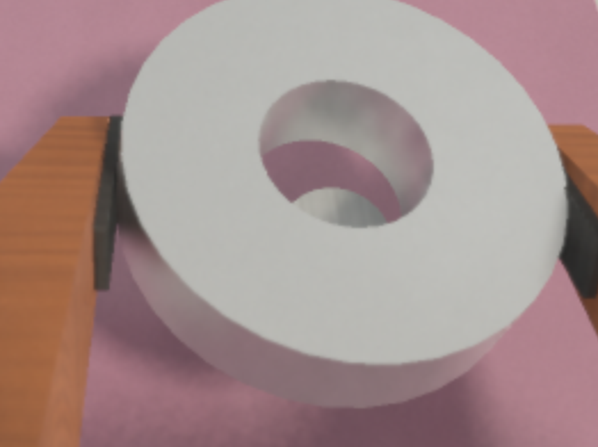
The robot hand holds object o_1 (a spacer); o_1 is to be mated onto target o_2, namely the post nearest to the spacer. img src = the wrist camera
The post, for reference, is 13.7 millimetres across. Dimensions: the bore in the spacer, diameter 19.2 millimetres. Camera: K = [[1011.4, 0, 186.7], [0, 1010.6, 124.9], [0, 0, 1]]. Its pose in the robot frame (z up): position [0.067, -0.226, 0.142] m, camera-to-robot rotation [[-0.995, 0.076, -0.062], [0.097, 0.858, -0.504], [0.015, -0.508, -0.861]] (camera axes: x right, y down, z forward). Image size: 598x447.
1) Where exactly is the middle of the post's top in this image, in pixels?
[335, 237]

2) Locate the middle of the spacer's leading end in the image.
[321, 207]

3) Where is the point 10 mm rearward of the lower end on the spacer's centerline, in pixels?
[341, 160]

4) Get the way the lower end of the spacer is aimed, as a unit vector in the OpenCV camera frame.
[-0.11, 0.58, 0.81]

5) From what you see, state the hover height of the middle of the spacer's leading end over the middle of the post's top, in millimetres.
6.3

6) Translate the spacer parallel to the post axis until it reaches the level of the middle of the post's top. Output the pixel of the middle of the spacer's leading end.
[314, 229]

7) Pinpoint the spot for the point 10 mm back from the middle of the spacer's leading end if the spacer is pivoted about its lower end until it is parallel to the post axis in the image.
[333, 167]

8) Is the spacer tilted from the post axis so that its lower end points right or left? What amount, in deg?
4° left

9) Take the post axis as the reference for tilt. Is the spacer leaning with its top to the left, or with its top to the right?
Top to the right

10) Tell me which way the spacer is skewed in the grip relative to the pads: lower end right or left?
left

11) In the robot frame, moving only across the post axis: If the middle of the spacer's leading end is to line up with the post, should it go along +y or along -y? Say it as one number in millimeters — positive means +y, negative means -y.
+1.3

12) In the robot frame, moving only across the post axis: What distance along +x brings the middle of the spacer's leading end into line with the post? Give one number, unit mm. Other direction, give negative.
-2.4

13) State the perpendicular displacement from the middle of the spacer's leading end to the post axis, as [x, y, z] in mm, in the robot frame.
[-2.4, 1.3, 0.0]

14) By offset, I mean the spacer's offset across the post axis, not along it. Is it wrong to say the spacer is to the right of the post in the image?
Yes

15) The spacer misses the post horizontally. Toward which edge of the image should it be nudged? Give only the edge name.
right

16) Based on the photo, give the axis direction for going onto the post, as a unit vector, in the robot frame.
[0.00, 0.00, -1.00]

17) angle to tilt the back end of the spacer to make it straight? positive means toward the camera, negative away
+7°

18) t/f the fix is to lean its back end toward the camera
true

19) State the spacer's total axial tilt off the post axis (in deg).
8
